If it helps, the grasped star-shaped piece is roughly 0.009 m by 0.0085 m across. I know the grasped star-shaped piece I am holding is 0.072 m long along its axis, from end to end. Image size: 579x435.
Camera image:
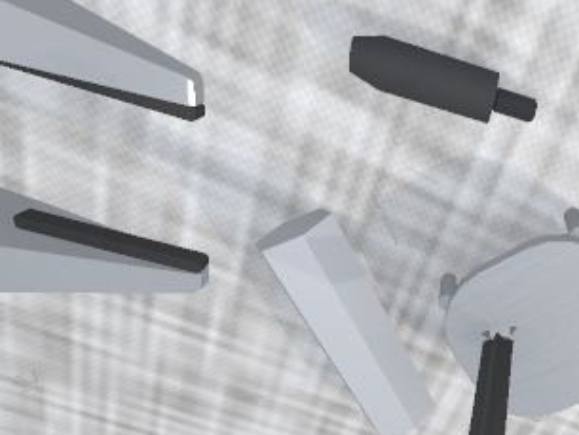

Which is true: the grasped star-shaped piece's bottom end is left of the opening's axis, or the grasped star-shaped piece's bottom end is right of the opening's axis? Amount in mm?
0.4 mm left
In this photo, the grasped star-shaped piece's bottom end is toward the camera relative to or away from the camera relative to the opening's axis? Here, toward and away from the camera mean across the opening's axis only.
Away
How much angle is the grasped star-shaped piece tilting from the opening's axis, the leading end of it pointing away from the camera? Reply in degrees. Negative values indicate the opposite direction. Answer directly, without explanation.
-3
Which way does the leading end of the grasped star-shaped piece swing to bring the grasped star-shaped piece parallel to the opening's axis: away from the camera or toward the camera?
Away
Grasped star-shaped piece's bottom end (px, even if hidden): (498, 343)
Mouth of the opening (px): (499, 335)
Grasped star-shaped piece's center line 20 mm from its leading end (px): (493, 385)
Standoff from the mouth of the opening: 1.4 mm
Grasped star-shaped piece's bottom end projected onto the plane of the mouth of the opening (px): (498, 341)
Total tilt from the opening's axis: 6°
